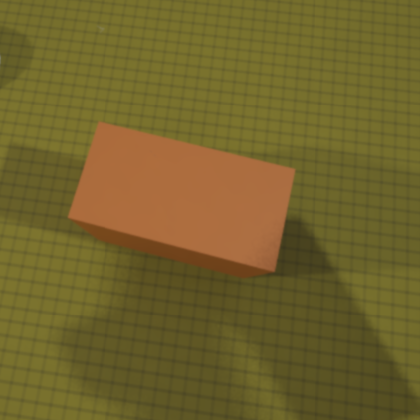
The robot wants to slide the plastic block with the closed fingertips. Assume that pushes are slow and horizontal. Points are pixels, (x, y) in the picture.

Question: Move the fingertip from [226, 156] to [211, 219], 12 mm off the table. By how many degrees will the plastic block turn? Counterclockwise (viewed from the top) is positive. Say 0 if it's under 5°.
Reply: -23
